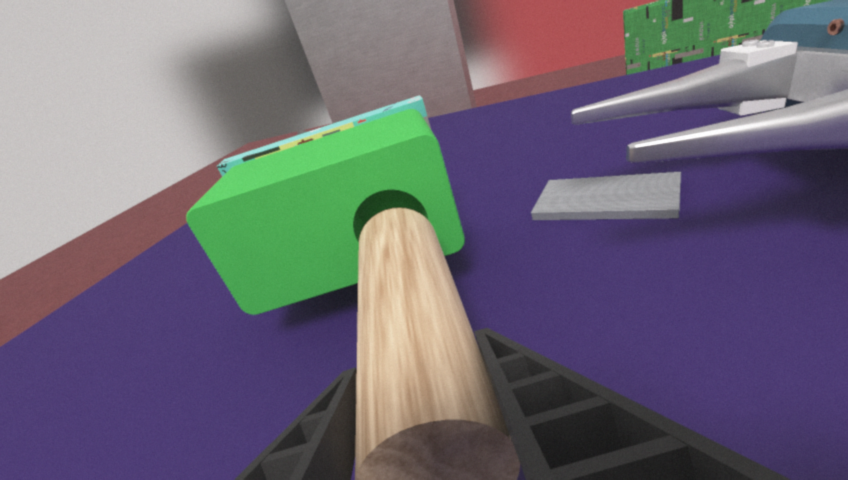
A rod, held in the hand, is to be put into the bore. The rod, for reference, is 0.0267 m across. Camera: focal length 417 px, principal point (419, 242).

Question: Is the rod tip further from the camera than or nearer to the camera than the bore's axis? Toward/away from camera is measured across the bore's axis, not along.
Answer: Further

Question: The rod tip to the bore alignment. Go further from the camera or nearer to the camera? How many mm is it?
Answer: Nearer, 3.3 mm

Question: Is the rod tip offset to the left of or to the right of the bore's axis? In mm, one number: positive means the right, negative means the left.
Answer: 1.6

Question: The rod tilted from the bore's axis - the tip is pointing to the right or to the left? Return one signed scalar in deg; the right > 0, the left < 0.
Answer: -1

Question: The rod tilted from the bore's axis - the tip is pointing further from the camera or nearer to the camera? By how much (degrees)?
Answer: Further, 1 degree

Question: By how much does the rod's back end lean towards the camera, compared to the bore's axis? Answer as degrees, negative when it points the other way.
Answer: 1

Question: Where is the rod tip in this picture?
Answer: (398, 244)

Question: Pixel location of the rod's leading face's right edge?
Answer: (436, 239)

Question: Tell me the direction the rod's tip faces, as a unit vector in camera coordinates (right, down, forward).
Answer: [-0.12, -0.44, 0.89]

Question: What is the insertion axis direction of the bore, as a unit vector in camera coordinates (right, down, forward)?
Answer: [-0.11, -0.45, 0.89]

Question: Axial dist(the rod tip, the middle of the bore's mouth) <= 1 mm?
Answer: No

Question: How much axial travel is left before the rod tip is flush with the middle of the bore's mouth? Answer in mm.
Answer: 9.1 mm

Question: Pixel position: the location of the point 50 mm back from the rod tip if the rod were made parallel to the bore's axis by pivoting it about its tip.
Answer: (411, 341)

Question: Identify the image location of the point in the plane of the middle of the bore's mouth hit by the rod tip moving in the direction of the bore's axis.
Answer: (396, 233)
